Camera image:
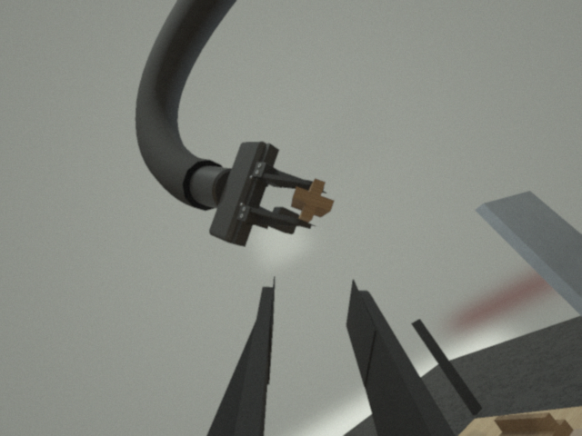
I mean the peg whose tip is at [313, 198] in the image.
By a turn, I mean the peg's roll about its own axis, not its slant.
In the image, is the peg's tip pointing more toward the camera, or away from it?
toward

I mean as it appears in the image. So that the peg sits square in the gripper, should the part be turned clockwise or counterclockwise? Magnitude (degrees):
1° counterclockwise

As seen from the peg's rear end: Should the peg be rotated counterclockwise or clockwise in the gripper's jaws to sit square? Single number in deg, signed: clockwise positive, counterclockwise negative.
+1
